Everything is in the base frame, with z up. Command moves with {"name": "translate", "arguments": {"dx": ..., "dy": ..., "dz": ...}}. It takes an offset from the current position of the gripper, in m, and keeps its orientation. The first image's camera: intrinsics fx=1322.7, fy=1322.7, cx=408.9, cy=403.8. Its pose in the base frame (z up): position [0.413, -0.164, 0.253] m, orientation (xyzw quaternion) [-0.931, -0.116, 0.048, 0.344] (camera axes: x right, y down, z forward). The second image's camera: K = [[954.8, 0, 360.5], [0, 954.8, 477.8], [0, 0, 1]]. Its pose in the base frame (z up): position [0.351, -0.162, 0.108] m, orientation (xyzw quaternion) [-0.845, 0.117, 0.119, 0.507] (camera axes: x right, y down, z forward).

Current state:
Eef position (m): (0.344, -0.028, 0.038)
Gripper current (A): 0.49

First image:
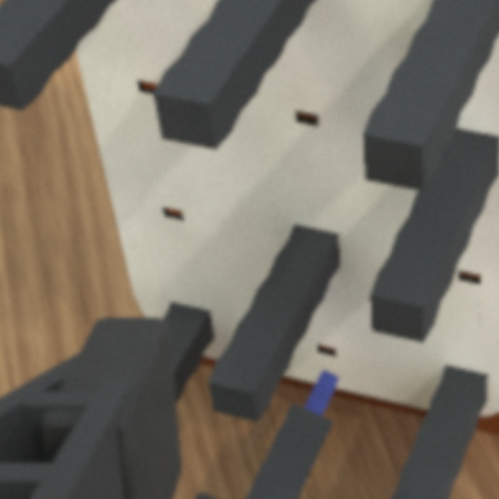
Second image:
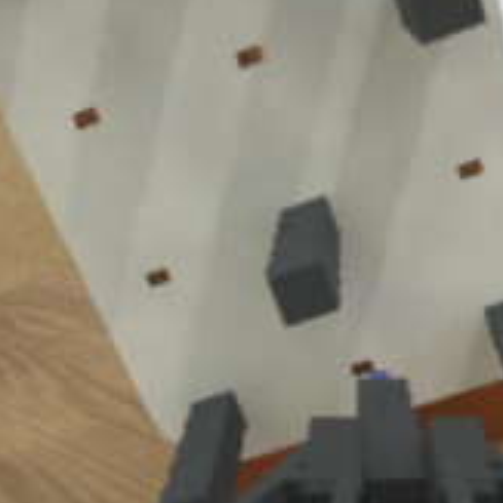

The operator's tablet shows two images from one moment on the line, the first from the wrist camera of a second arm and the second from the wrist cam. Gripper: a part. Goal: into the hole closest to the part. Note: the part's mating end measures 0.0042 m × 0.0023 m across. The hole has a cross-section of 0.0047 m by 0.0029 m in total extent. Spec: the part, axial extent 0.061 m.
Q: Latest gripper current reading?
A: 0.49 A
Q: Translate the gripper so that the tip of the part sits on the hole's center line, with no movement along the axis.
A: {"name": "translate", "arguments": {"dx": -0.003, "dy": 0.000, "dz": 0.000}}
